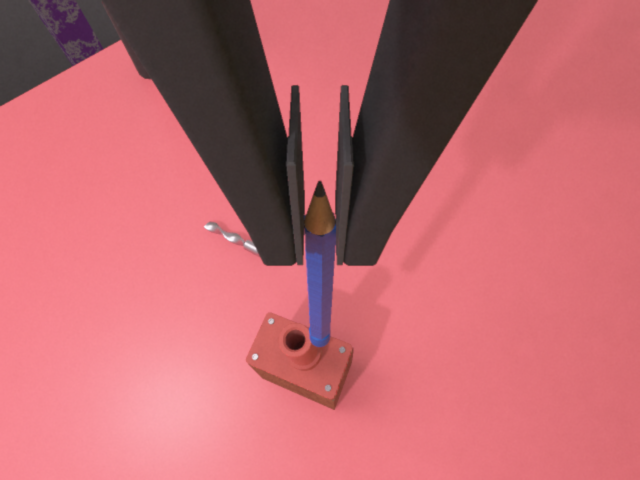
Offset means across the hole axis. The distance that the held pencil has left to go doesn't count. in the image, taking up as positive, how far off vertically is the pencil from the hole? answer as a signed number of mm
-1 mm
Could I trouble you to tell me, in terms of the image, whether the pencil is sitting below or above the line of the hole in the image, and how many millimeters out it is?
Below, 1 mm
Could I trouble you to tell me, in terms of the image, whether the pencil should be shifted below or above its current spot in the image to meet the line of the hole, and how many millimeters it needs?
Above, 1 mm
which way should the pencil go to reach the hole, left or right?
left
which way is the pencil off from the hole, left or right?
right
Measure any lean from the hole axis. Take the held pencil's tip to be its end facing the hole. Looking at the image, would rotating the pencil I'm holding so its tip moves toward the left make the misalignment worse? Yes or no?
Yes
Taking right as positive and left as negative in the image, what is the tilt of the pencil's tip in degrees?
-4°
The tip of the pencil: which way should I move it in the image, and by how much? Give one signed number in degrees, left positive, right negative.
-4°
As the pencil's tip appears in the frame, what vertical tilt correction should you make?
Tip tilted up
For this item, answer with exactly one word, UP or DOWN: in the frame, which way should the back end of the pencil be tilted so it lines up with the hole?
DOWN
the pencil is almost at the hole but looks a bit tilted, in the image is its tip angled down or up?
its tip is angled down.
